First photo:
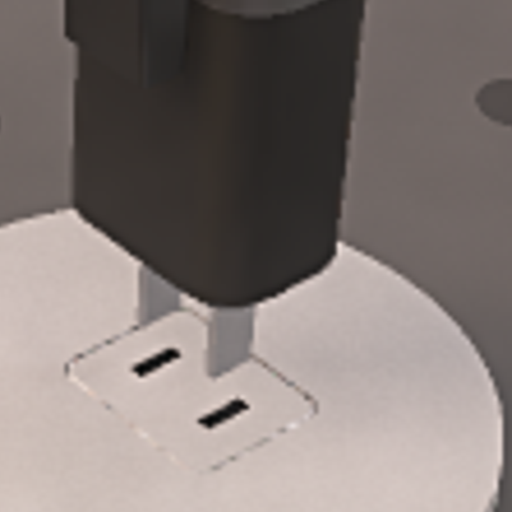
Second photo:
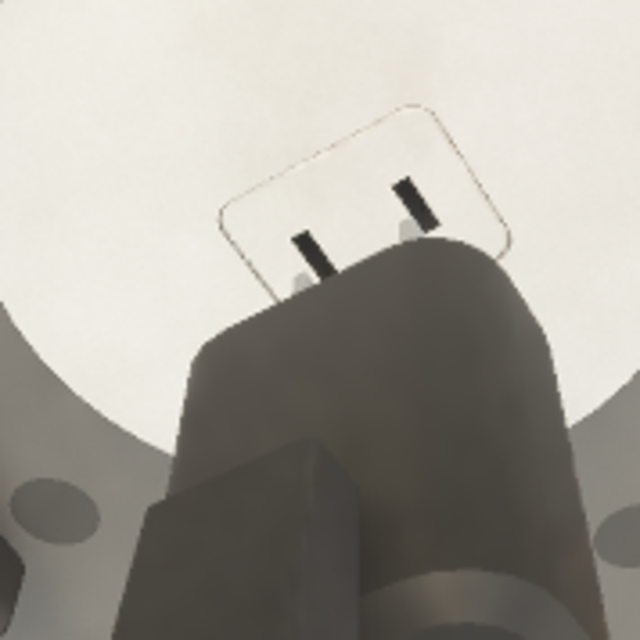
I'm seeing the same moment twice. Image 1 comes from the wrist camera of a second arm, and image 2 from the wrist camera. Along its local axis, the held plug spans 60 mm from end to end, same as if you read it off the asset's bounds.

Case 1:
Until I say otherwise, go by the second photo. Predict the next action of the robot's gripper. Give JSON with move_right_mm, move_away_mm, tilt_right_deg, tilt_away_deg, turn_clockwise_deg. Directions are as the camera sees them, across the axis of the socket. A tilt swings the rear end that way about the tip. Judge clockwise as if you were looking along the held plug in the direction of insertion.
{"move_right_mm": -0.2, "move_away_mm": 0.0, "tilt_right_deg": 0, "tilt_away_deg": 0, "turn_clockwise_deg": 0}
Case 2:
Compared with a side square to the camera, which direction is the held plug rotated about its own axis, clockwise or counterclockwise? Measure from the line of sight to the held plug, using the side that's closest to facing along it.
Counterclockwise
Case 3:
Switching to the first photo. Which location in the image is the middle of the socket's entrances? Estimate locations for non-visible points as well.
[189, 387]
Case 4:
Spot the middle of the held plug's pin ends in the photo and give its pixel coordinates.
[192, 343]
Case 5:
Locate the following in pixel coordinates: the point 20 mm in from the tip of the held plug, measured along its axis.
[202, 212]
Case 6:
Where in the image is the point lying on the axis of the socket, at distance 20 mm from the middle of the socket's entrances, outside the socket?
[199, 260]
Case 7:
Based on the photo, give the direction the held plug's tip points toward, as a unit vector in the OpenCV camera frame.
[0.01, 0.77, 0.63]
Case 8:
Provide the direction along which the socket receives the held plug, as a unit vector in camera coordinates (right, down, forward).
[0.01, 0.77, 0.63]
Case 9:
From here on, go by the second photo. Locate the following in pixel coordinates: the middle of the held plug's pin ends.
[367, 267]
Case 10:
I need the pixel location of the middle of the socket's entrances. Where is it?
[365, 232]
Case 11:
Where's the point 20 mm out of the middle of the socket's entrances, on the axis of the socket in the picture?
[365, 340]
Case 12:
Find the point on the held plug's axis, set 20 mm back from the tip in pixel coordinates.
[368, 385]
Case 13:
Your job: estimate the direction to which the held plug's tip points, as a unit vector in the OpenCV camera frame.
[0.00, -0.44, 0.90]
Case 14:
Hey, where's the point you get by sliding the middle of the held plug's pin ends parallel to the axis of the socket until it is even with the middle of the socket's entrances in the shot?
[367, 232]
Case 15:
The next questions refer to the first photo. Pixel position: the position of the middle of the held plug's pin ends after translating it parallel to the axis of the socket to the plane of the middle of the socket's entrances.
[189, 386]
